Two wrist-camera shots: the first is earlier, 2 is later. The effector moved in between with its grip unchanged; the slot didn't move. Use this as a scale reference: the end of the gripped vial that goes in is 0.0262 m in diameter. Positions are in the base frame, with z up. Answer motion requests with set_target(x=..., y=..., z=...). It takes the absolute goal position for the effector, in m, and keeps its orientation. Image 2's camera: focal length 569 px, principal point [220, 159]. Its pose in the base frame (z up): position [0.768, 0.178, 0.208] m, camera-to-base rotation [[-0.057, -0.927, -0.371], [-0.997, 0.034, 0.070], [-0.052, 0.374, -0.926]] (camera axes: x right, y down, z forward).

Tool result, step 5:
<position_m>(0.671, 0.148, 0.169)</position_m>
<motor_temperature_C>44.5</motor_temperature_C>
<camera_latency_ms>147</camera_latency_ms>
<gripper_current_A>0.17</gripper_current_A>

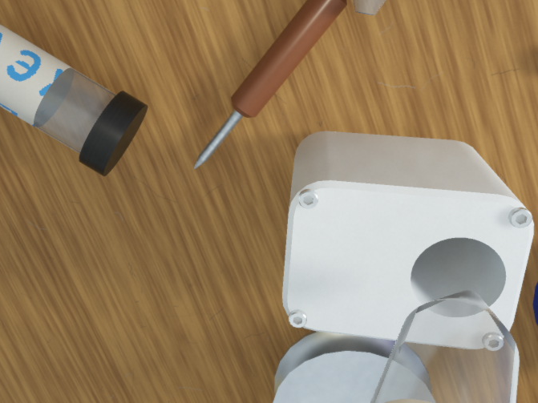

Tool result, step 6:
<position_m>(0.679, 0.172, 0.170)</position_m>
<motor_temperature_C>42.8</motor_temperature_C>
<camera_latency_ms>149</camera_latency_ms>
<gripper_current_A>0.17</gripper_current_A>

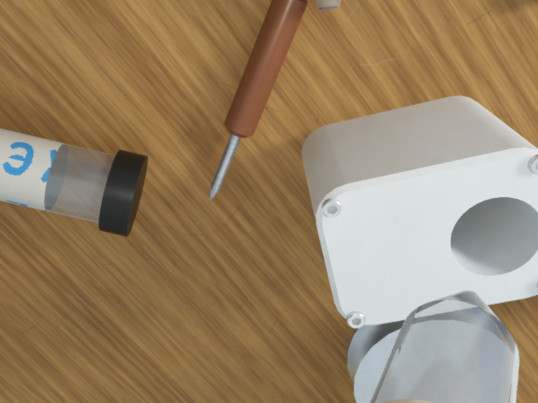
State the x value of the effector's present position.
0.679 m
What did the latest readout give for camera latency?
149 ms
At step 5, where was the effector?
(0.671, 0.148, 0.169)
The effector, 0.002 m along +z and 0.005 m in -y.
set_target(x=0.679, y=0.167, z=0.172)
